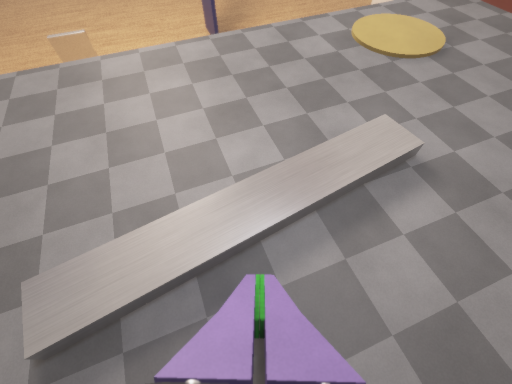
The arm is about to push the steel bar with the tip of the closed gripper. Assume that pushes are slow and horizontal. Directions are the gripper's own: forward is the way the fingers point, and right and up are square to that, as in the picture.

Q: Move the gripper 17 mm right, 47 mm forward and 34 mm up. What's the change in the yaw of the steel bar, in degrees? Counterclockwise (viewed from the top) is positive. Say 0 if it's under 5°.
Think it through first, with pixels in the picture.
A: The push goes from (260, 282) to (287, 190).
In the picture, it goes mostly up.
The center of mass is at (257, 206).
The push's line passes right of the center of mass.
Pushing up, right of the center of mass, turns it counterclockwise.
Answer: 6

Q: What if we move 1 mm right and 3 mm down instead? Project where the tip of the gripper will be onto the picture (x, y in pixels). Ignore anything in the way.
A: (262, 287)

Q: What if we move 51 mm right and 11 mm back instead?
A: (368, 300)
